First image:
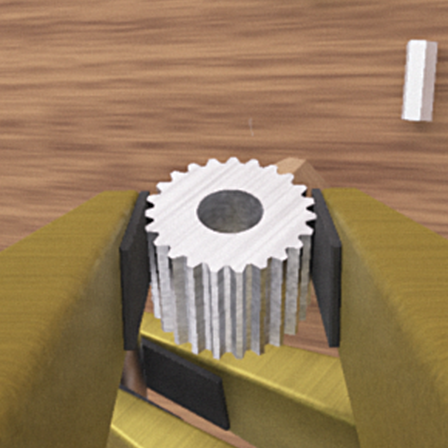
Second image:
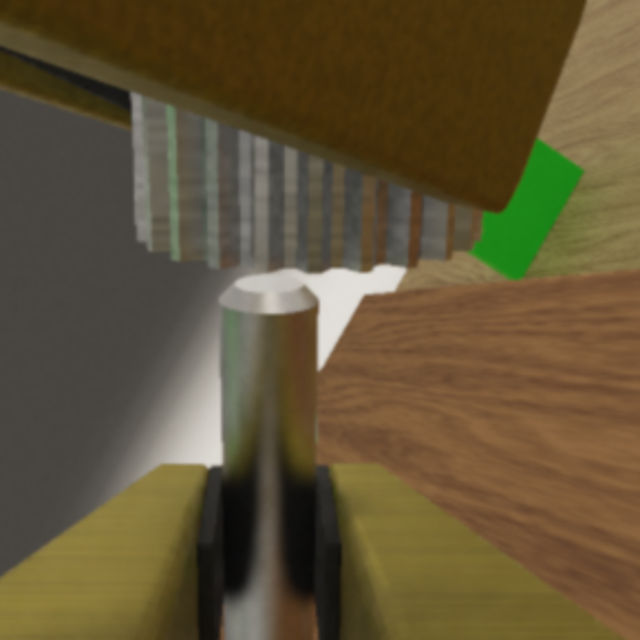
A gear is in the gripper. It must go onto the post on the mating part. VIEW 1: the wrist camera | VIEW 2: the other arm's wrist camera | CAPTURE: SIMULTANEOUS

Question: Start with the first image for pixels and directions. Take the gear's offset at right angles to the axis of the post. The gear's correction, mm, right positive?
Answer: -22.4 mm
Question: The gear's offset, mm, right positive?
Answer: 22.4 mm
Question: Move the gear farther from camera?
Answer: Yes
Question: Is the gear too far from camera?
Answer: No
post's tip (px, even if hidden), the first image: (107, 282)
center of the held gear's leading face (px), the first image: (231, 297)
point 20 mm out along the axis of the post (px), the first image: (95, 205)
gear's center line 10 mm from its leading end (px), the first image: (230, 255)
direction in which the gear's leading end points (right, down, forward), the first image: [0.00, 0.77, 0.64]
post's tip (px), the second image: (269, 283)
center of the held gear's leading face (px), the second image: (308, 232)
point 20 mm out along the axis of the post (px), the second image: (269, 81)
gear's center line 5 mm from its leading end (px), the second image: (309, 168)
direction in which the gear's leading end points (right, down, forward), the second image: [0.00, 0.91, 0.42]
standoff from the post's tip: 11.6 mm
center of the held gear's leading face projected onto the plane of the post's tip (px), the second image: (306, 370)
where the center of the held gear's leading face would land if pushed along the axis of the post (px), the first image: (232, 340)
